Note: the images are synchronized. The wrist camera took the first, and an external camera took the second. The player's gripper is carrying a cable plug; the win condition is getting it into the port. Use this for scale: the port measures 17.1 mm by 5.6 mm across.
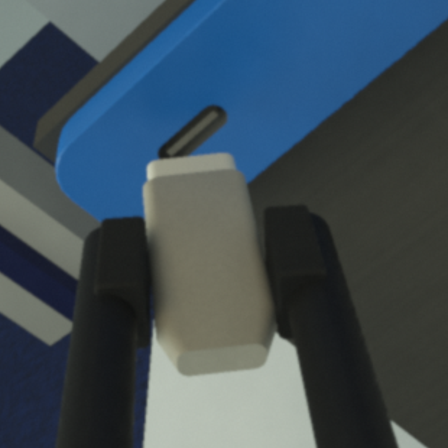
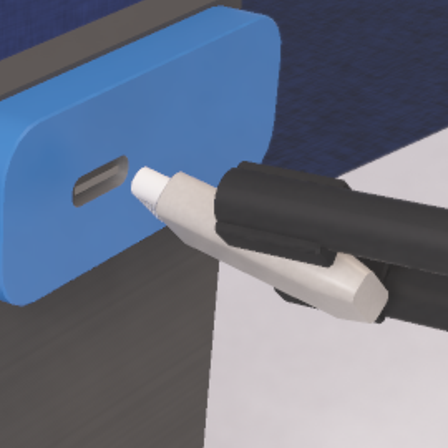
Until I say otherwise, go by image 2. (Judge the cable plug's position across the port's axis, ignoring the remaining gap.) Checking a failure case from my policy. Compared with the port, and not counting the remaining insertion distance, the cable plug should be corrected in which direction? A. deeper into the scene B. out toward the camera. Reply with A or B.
A

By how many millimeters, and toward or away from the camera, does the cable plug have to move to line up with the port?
0.9 mm away from the camera.

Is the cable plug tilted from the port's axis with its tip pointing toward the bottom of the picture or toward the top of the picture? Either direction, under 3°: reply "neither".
Up

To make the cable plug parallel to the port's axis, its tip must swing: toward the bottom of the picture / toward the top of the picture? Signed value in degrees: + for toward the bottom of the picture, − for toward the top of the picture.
8

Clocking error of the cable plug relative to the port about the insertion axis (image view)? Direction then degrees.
CW 41 deg

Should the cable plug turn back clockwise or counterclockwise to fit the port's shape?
counterclockwise
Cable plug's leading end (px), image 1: [190, 165]
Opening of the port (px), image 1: [192, 135]
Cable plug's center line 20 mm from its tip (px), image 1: [203, 243]
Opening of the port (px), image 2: [100, 181]
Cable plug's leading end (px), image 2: [151, 193]
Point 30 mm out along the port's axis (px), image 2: [251, 225]
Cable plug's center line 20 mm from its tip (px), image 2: [248, 239]
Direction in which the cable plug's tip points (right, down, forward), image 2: [-0.71, -0.44, 0.55]
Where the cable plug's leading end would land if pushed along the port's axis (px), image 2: [99, 177]
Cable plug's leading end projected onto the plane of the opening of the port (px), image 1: [187, 135]

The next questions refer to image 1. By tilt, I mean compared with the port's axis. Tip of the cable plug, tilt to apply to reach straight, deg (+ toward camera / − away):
-8°

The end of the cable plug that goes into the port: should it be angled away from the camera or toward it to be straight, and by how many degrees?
Away from the camera, 8°

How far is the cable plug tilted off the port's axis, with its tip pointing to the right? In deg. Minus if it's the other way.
-2

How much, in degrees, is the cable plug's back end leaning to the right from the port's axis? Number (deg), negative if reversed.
2
